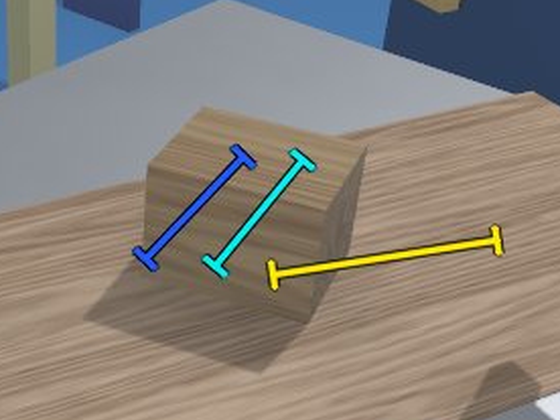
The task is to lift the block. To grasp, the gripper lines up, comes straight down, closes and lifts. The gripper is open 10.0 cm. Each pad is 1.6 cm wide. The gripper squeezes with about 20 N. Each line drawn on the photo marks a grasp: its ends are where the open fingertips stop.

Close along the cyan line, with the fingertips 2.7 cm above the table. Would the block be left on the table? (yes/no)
no
